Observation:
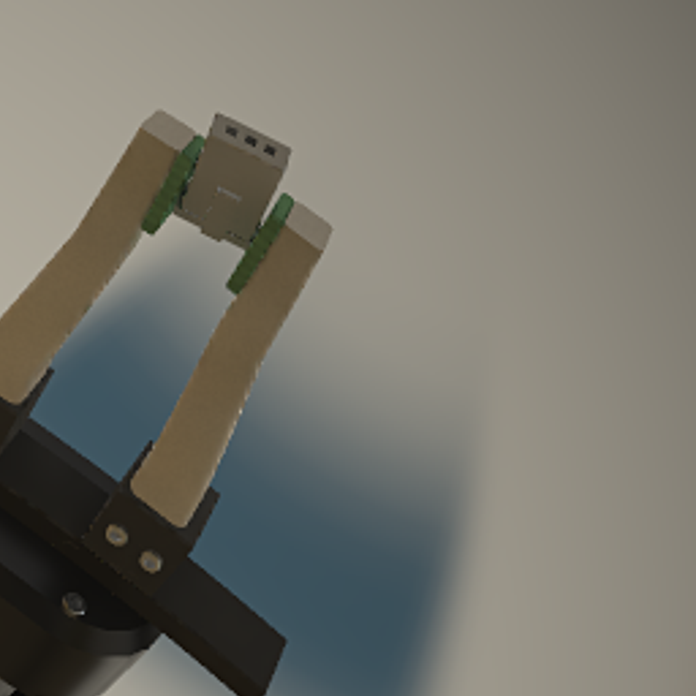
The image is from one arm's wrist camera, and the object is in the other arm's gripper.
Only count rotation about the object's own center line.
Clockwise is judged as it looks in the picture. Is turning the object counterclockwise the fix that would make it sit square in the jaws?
No
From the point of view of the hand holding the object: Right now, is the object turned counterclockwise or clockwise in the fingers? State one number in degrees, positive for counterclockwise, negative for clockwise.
-8.6
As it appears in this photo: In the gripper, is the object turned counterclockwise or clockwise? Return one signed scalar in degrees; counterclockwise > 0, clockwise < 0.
8.6
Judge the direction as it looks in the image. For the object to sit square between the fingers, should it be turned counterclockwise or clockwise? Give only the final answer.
Clockwise
